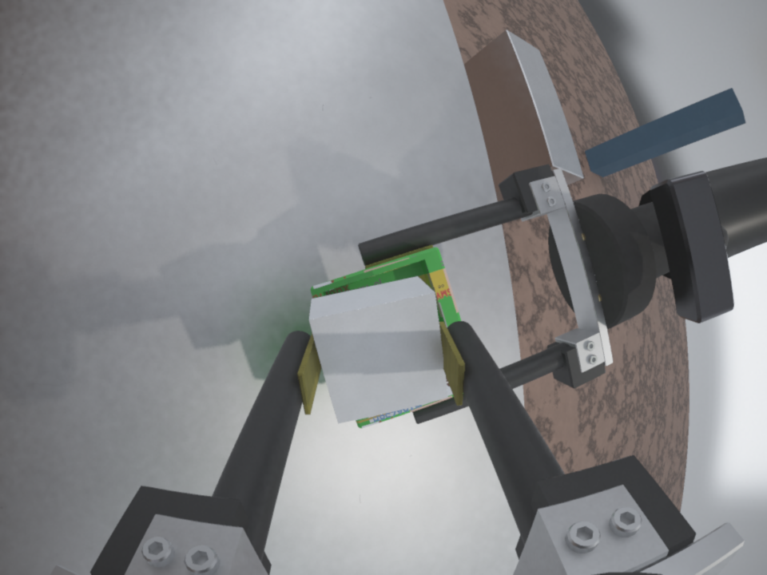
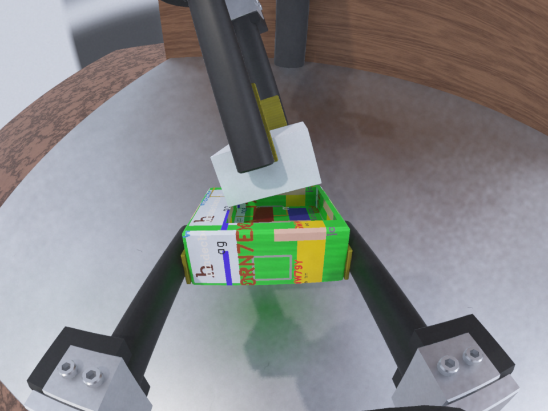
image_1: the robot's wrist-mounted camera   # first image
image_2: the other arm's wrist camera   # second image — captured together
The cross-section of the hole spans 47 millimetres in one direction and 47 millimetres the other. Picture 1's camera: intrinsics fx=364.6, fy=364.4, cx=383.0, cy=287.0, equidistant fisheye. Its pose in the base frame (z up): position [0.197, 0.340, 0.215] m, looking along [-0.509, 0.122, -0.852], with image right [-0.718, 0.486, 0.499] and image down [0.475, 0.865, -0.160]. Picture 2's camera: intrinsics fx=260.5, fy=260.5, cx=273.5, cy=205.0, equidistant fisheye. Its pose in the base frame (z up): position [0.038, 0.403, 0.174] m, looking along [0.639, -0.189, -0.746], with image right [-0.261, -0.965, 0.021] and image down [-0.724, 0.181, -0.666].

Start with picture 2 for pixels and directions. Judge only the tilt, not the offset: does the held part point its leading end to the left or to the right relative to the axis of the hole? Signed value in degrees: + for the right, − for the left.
+15.7

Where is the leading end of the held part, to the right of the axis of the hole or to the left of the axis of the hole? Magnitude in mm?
left, 1.2 mm

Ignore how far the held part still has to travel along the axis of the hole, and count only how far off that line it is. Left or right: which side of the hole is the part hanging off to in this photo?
left

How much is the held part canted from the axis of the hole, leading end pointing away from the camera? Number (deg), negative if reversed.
0.0

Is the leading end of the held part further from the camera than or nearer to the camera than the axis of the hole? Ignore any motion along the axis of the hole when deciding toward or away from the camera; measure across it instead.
further

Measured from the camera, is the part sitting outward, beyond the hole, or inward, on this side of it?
Outward

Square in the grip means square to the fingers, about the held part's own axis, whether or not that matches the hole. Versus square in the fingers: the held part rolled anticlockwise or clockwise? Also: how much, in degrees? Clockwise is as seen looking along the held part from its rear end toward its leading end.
anticlockwise, 7.1°

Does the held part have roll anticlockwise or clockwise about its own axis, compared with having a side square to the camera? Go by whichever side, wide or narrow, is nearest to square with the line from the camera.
clockwise

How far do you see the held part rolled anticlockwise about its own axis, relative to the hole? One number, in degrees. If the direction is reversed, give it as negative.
-6.0
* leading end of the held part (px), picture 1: (374,336)
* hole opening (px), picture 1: (390,326)
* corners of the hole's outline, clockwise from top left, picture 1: (322,292), (424,259), (455,358), (356,392)
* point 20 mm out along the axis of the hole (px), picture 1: (396,331)
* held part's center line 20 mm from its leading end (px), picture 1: (382,357)
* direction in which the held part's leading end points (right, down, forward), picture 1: [-0.15, -0.25, 0.96]
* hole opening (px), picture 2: (279,201)
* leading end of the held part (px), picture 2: (276,181)
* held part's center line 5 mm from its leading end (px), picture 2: (273,172)
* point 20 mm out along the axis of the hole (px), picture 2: (278,162)
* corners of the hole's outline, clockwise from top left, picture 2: (236,188), (316,186), (337,219), (225,223)
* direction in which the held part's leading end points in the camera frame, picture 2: [0.28, 0.89, 0.35]
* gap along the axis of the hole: 8.4 mm
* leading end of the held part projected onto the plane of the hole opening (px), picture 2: (276,196)
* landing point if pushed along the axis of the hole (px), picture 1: (373,334)
